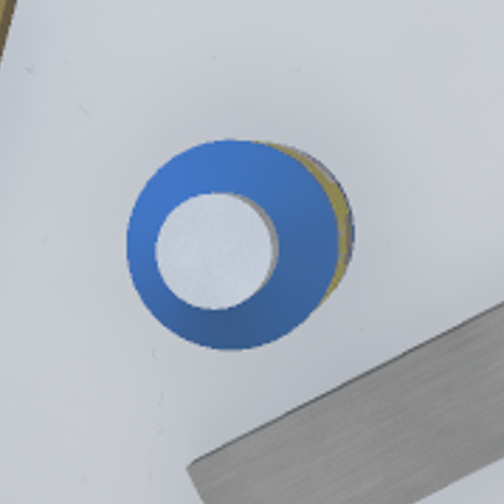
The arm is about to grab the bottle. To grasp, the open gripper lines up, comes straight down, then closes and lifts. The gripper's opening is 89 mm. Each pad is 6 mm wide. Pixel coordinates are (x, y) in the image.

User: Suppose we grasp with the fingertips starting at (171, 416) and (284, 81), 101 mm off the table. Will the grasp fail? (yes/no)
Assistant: no
